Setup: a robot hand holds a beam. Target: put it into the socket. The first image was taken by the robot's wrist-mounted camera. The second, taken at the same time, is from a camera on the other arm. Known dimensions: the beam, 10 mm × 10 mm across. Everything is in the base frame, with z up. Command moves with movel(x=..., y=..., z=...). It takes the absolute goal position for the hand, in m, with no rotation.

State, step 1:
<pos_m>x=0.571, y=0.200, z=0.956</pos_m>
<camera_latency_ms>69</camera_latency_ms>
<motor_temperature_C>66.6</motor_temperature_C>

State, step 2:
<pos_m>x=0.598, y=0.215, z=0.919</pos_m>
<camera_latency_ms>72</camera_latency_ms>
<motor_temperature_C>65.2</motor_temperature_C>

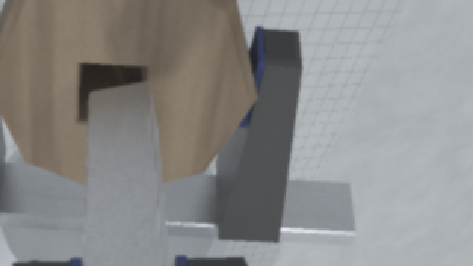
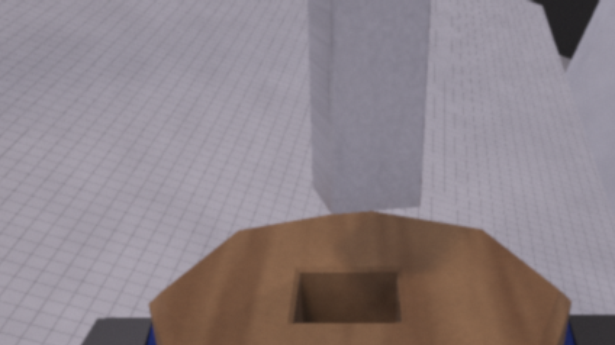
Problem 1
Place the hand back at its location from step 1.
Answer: movel(x=0.571, y=0.200, z=0.956)

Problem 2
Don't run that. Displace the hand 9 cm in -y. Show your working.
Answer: Now at x=0.598, y=0.215, z=0.919
Move by x=0.000, y=-0.090, z=0.000
x: 0.598 + 0.000 = 0.598
y: 0.215 - 0.090 = 0.125
z: 0.919 + 0.000 = 0.919
Final answer: movel(x=0.598, y=0.125, z=0.919)
